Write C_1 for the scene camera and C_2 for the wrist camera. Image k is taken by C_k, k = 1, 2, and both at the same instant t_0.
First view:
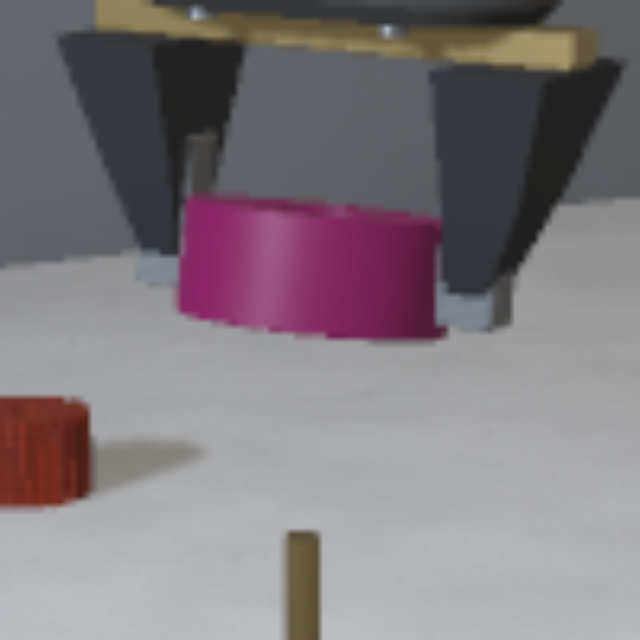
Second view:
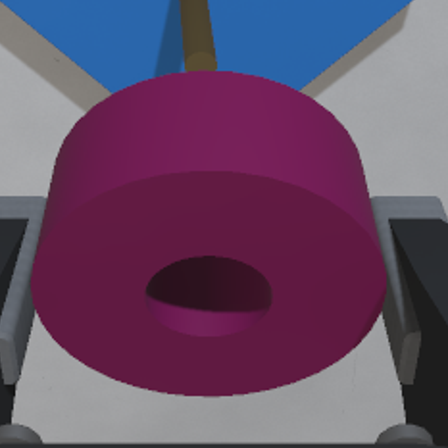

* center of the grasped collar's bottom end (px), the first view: (309, 322)
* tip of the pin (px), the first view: (302, 535)
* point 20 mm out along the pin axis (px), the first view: (303, 422)
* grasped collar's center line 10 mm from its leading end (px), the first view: (316, 263)
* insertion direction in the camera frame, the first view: [0.04, 0.95, 0.30]
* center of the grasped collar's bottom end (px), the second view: (208, 191)
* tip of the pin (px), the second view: (200, 66)
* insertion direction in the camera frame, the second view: [-0.06, -0.48, 0.87]
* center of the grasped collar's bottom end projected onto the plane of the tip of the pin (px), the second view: (195, 66)
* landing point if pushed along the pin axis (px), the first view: (307, 536)
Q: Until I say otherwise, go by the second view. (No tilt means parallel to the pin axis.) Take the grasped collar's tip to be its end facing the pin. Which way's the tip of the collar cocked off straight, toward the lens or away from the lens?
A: Toward
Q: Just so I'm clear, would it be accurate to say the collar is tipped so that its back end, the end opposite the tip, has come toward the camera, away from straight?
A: No
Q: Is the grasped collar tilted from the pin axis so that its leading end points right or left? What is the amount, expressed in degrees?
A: 4 degrees right
